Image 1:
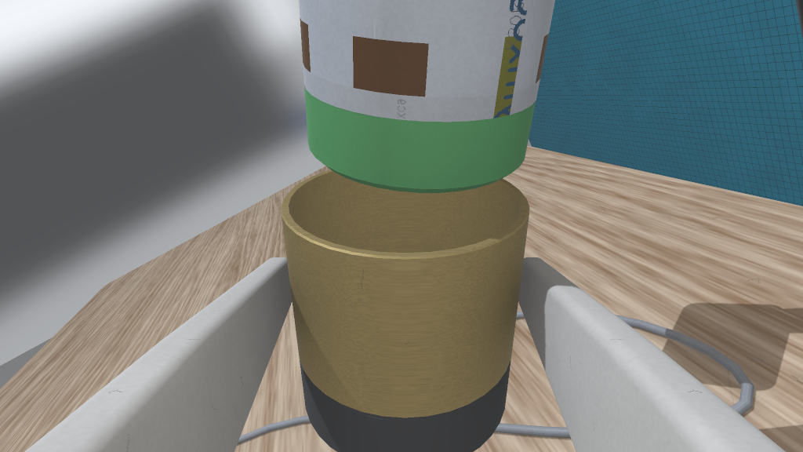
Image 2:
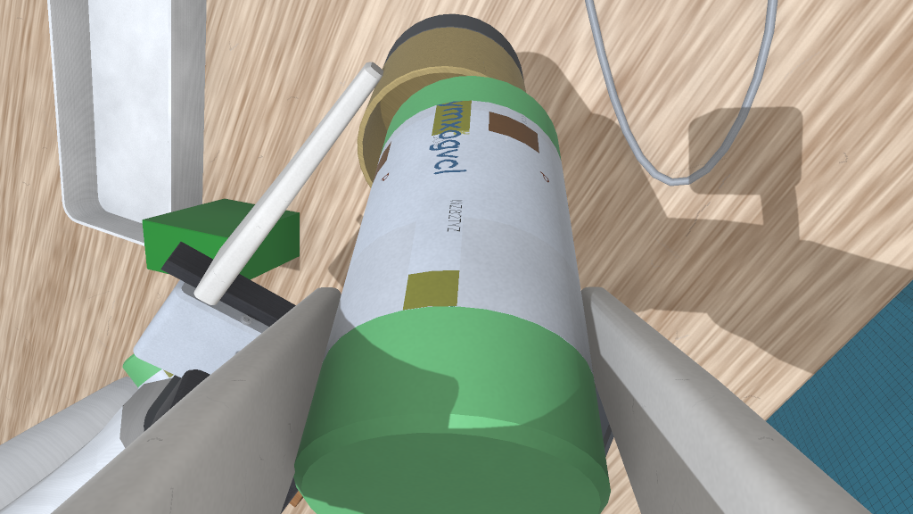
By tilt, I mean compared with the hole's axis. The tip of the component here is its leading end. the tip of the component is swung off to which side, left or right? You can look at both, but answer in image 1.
left
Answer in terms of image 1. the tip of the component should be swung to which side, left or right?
right
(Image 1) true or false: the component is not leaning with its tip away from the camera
false
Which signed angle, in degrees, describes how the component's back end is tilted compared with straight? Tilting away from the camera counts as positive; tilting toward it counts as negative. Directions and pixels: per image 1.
-5°
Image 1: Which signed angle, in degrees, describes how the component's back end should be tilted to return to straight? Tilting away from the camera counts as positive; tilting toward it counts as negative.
+5°
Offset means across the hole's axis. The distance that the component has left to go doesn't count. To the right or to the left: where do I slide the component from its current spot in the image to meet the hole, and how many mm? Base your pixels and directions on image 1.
To the left, 2.9 mm
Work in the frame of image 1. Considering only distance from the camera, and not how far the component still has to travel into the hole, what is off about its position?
It is too far from the camera
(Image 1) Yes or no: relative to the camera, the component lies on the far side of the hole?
Yes
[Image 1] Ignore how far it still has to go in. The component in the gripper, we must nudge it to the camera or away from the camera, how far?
To the camera, 10.3 mm.
